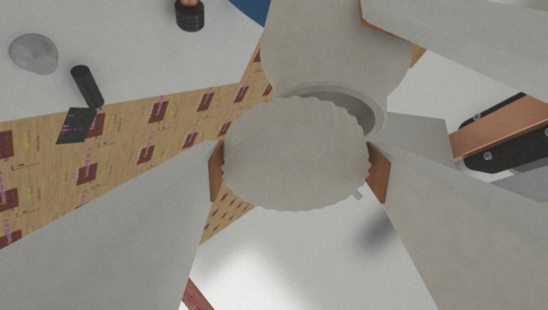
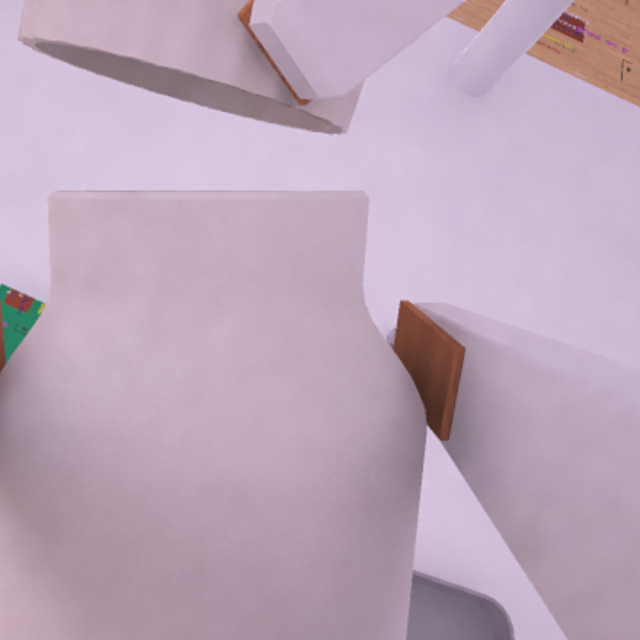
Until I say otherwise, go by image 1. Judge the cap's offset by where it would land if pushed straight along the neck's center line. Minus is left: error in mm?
-12 mm

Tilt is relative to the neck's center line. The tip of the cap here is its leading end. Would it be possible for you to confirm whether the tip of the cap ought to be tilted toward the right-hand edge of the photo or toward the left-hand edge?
It ought to be tilted toward the right-hand edge.

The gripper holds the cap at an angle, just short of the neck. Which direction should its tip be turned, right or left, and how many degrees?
Right, 9 degrees

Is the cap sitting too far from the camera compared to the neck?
No

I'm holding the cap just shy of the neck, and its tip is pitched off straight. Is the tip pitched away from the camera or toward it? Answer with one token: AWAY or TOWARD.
AWAY
